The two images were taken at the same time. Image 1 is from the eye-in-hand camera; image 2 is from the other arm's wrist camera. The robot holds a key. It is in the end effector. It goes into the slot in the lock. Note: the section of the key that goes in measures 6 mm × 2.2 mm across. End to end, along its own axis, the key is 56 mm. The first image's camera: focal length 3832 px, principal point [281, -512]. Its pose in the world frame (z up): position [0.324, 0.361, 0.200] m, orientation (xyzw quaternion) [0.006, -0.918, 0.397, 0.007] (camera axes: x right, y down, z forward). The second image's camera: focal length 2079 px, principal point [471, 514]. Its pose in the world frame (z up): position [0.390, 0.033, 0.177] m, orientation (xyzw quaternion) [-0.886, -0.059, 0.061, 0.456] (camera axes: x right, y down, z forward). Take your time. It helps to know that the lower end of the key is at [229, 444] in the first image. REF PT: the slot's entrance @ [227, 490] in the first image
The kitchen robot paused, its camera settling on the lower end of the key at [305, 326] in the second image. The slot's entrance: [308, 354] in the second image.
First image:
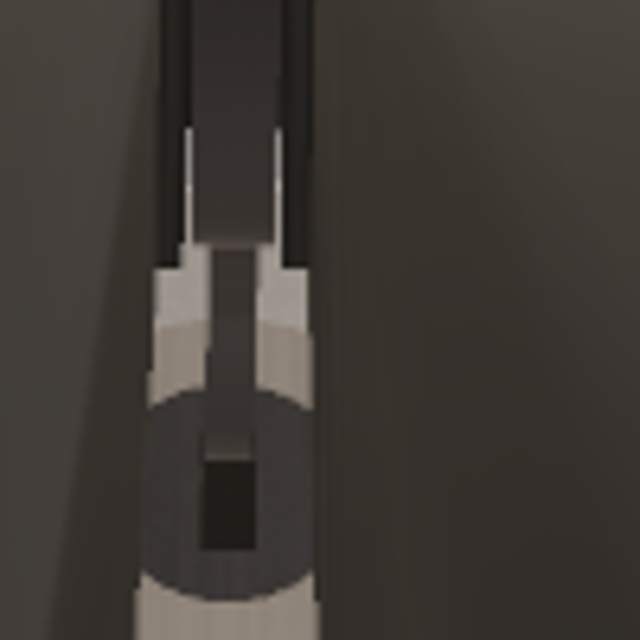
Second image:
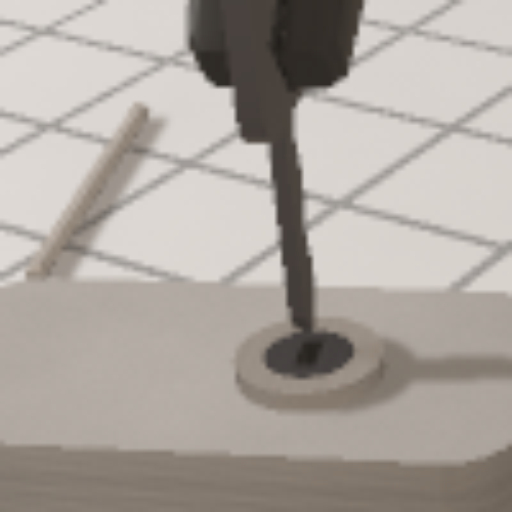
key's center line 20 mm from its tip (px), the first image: [234, 189]
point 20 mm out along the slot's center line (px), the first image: [231, 243]
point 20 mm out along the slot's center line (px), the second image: [293, 216]
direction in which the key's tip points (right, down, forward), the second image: [0.06, 0.82, 0.58]
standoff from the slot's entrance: 4.0 mm
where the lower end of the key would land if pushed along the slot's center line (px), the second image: [308, 353]
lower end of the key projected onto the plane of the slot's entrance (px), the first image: [228, 491]

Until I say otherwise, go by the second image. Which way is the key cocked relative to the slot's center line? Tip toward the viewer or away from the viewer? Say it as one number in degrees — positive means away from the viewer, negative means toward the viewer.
0

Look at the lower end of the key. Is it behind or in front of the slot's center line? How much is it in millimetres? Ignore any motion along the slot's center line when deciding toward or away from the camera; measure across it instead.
0.1 mm behind

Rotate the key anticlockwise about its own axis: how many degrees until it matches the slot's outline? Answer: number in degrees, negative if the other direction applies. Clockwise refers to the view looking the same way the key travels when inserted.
0

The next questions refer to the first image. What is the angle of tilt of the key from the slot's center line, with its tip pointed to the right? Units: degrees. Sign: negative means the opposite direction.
0
